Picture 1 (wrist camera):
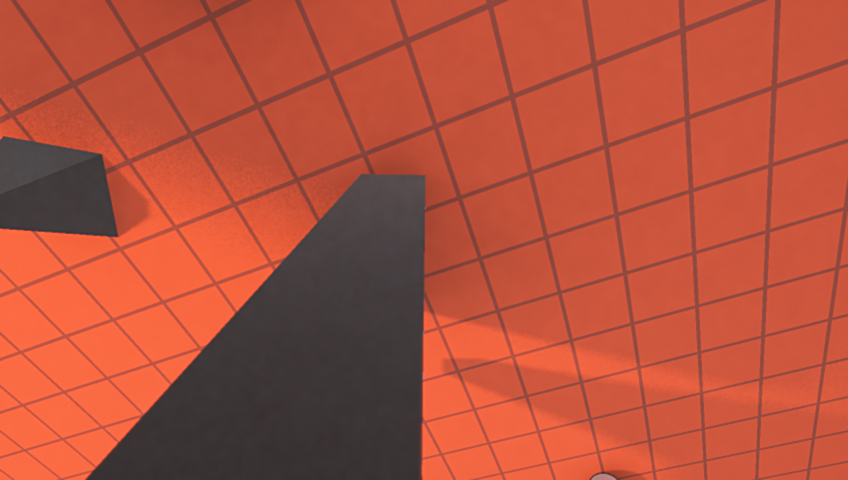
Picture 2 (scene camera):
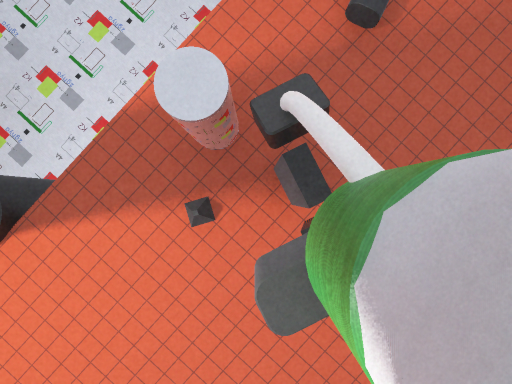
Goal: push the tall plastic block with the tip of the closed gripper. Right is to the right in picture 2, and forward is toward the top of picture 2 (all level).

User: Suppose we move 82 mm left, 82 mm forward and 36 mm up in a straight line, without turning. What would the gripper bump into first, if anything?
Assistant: The tall plastic block
